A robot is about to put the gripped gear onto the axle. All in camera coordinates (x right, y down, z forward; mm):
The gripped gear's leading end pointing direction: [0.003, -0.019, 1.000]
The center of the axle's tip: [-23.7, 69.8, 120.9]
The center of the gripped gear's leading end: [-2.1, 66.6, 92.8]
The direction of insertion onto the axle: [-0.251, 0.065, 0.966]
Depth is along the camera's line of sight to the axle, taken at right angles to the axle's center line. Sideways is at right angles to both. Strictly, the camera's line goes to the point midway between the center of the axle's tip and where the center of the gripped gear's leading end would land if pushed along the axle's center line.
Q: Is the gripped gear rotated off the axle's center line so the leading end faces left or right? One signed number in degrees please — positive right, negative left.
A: 15
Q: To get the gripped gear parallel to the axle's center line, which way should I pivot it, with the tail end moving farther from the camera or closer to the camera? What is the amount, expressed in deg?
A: Closer, 1°
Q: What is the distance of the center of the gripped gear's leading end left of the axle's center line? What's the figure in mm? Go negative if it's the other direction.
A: -13.7
